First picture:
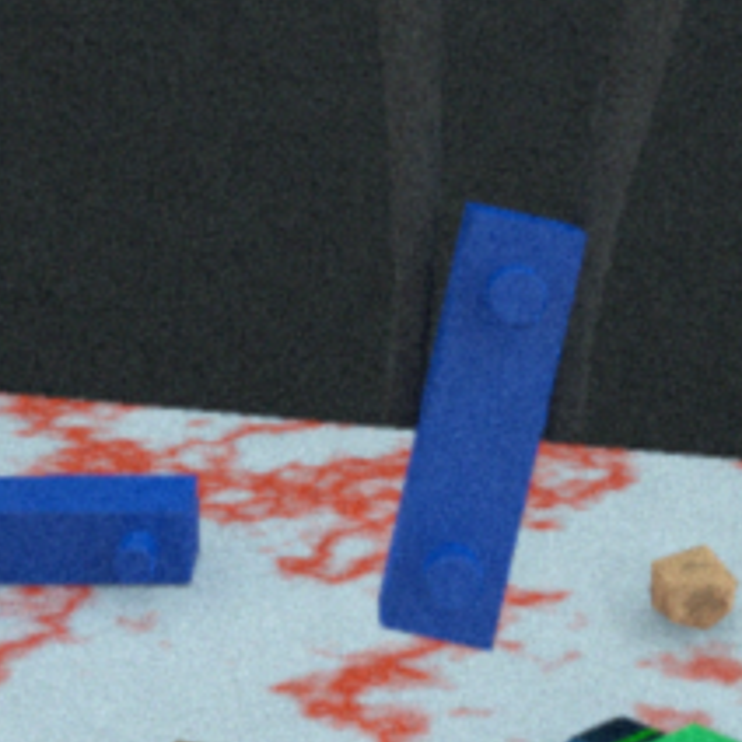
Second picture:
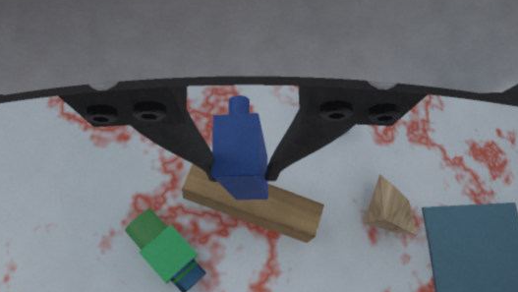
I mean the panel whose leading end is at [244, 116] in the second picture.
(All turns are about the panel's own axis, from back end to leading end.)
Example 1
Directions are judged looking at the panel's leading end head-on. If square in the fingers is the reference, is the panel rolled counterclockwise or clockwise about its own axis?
clockwise
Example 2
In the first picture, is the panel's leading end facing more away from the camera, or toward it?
toward
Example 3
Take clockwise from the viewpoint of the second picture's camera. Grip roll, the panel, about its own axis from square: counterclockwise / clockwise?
counterclockwise
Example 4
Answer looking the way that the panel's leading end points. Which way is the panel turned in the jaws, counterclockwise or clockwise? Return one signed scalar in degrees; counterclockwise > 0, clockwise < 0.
7
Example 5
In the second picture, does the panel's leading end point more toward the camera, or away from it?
away
